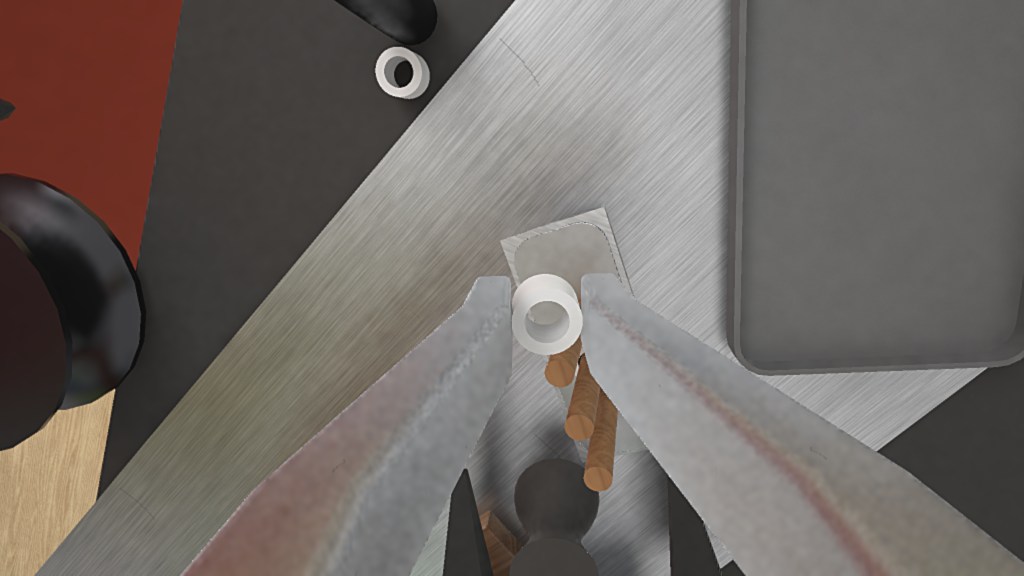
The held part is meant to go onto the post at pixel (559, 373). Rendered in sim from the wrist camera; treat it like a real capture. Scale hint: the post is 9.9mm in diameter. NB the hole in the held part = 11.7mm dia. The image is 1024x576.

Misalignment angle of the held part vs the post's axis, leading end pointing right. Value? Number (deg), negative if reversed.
-11
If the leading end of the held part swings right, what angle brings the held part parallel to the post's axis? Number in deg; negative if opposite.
+11
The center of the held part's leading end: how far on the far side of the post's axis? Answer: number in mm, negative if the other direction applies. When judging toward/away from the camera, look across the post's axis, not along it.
-29.5
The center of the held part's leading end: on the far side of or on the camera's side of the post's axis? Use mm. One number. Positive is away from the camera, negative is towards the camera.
-29.5
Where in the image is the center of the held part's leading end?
(544, 305)
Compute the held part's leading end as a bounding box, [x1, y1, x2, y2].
[512, 273, 577, 335]
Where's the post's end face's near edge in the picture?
(564, 361)
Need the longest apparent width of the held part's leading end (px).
66 px
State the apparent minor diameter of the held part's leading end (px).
61 px
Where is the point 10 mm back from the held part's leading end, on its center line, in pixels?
(546, 317)
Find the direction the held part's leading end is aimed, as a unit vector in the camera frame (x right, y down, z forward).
[-0.01, -0.30, 0.95]
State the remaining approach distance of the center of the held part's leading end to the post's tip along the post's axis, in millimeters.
22.1 mm
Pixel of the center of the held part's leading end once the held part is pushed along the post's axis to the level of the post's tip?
(555, 282)
